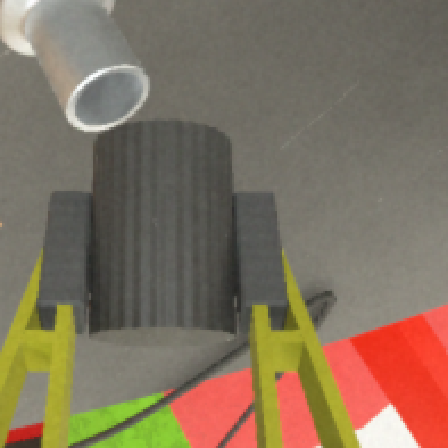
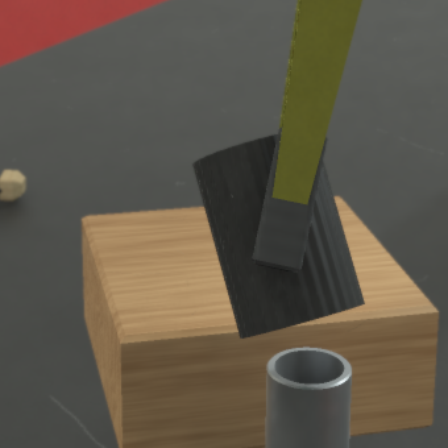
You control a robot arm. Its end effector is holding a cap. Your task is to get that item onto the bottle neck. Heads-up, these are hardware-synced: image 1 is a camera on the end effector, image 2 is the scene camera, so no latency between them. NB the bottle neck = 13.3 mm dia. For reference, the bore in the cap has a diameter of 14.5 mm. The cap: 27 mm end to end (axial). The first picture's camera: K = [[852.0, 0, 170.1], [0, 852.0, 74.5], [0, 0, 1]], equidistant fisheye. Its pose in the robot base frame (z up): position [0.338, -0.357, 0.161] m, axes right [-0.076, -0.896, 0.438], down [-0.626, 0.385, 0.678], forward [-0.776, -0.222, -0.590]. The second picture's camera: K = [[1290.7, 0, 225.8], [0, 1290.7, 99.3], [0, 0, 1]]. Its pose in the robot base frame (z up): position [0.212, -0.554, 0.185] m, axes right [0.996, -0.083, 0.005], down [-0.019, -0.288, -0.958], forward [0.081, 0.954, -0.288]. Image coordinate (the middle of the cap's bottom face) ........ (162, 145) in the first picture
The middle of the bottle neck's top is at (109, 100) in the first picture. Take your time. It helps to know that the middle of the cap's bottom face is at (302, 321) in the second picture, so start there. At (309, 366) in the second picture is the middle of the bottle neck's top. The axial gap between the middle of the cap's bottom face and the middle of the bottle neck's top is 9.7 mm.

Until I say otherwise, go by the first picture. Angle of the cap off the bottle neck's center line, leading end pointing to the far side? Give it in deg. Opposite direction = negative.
-9
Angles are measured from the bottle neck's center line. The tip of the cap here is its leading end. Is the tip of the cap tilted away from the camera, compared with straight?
No
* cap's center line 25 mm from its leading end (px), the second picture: (257, 161)
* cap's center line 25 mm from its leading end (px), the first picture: (162, 321)
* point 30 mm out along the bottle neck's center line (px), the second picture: (314, 185)
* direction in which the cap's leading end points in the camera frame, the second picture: [0.27, 0.95, -0.15]
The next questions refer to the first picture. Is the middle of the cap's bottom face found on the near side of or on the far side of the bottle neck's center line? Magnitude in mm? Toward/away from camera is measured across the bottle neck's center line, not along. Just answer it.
far side, 2.5 mm
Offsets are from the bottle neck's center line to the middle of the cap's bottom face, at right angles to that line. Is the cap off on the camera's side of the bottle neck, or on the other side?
the other side
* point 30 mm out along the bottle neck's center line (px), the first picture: (204, 264)
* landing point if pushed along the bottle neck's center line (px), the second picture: (301, 379)
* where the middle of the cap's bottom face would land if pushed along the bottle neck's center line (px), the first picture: (134, 97)
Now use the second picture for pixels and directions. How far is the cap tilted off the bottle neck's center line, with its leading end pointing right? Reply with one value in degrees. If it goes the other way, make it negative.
17
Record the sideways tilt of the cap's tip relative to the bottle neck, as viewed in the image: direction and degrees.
Right, 17°
